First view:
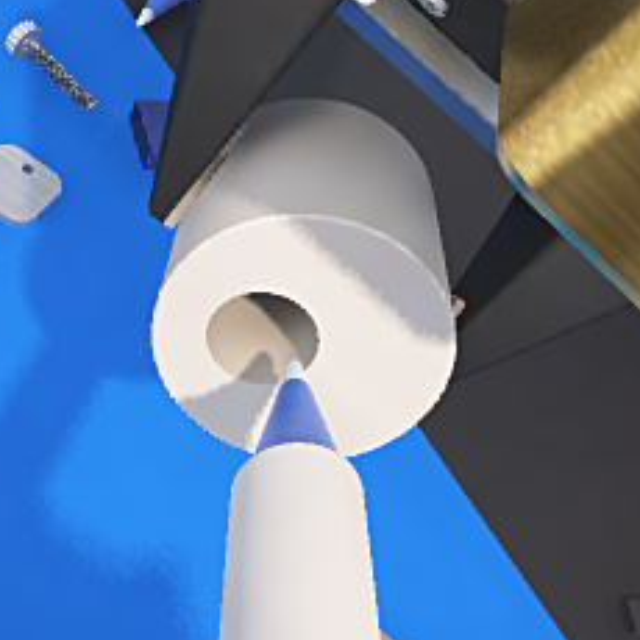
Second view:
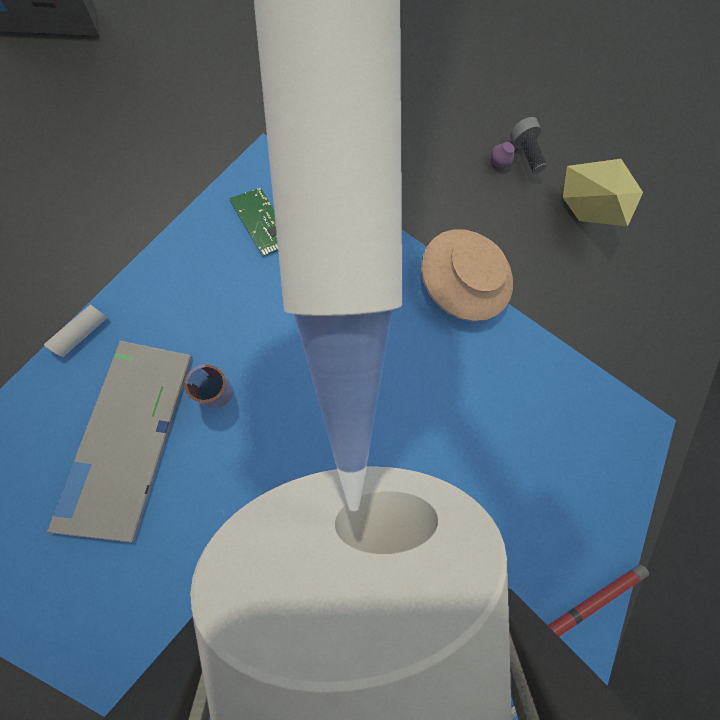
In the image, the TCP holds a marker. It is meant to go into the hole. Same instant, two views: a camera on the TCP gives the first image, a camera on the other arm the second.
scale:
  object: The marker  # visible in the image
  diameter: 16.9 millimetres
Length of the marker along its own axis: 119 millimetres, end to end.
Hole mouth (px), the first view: [262, 339]
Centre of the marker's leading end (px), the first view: [294, 364]
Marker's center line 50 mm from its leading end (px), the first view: [298, 582]
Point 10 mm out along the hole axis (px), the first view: [258, 378]
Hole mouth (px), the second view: [385, 518]
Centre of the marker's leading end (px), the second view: [353, 507]
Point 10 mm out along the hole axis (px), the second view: [381, 465]
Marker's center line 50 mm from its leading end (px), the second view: [337, 188]
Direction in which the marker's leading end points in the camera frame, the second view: [0.04, 0.96, 0.26]
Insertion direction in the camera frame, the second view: [0.09, 0.99, 0.14]
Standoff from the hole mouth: 3.6 mm
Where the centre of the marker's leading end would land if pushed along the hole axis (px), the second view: [355, 526]
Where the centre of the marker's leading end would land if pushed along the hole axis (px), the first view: [295, 351]
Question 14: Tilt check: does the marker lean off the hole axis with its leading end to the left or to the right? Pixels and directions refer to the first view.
Left
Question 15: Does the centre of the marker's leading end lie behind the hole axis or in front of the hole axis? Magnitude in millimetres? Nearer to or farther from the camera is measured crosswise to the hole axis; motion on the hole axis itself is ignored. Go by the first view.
Behind, 1.7 mm
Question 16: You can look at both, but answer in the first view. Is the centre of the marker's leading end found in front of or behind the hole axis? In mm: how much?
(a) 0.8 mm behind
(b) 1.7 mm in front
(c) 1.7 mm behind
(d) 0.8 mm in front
c
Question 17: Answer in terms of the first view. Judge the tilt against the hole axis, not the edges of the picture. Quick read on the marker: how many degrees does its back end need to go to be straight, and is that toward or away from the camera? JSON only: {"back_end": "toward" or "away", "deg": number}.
{"back_end": "away", "deg": 8}
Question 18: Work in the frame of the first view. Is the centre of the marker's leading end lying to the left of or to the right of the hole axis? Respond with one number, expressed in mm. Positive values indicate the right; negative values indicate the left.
5.4
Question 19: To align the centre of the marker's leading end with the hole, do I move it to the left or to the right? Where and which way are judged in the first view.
Left
